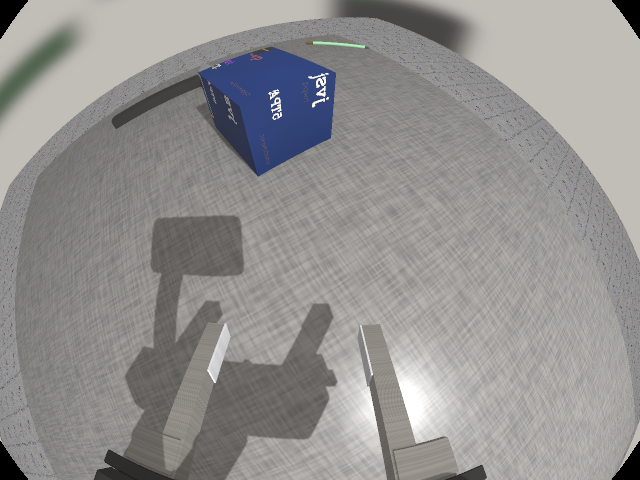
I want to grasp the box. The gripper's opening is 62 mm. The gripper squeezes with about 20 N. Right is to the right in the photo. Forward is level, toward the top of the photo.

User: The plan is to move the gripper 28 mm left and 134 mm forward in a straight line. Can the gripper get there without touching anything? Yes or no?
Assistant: Yes
